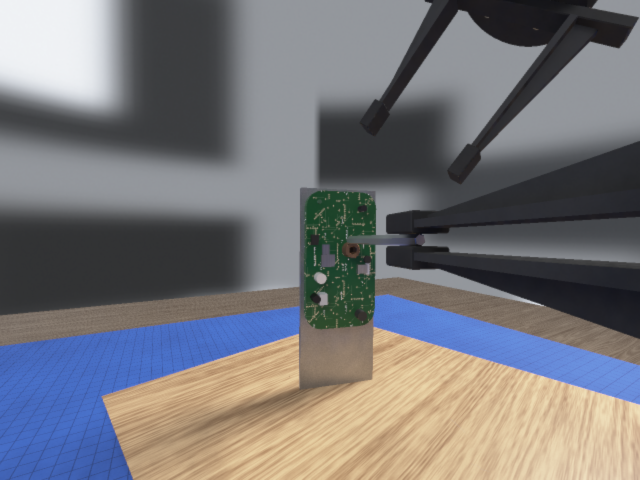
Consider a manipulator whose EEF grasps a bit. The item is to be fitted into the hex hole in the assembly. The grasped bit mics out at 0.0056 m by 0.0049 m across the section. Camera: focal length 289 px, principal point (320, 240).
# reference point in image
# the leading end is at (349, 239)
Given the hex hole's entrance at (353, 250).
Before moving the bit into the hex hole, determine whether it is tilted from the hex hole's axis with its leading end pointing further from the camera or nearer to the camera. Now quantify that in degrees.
0 degrees
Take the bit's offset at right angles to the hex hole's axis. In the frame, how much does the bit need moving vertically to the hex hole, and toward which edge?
7.0 mm, toward the bottom edge
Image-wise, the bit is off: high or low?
High
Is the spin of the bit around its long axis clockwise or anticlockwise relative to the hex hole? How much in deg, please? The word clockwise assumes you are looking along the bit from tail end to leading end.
Can't tell exactly from this view: probably between 4 degrees clockwise and 28 degrees anticlockwise. A closer look or another angle would help.
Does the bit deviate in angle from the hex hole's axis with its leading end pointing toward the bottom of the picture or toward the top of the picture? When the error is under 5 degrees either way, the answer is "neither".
neither
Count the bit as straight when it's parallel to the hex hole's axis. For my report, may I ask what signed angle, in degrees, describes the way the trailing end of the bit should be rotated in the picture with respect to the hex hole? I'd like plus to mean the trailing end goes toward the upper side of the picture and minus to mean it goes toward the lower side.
-2°
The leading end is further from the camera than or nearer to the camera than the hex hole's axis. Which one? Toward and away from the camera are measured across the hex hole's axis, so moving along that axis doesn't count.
nearer
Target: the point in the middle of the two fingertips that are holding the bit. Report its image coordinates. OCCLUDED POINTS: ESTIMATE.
(403, 239)
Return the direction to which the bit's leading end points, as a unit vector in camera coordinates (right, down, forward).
[-0.27, 0.00, 0.96]
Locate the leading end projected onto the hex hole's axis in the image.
(354, 250)
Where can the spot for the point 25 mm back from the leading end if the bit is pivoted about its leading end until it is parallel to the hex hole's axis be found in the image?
(364, 241)
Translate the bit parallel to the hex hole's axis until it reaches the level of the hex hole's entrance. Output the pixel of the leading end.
(348, 239)
